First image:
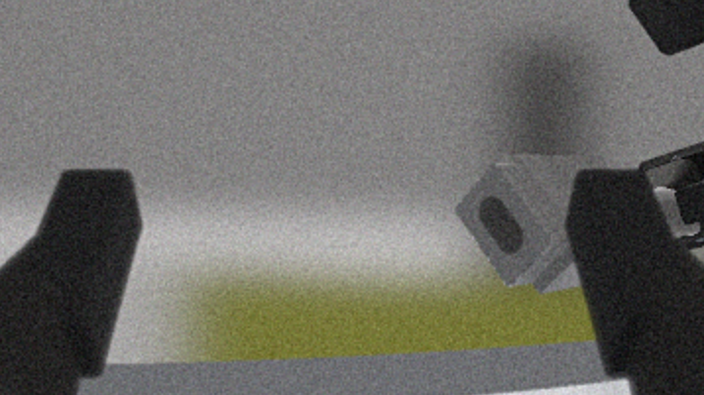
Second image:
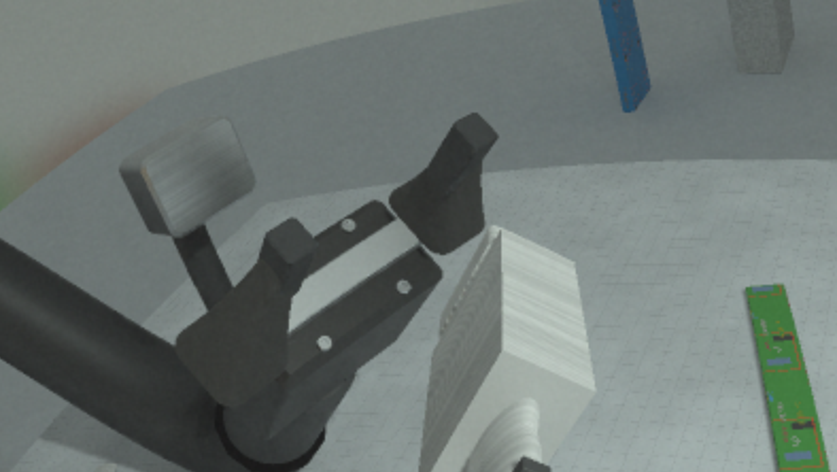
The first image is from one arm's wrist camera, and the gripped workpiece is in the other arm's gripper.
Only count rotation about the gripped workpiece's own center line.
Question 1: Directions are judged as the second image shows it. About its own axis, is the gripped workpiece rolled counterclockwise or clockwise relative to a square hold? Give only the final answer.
Clockwise
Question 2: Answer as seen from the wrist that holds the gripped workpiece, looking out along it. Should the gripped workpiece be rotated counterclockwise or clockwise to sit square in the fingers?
Counterclockwise
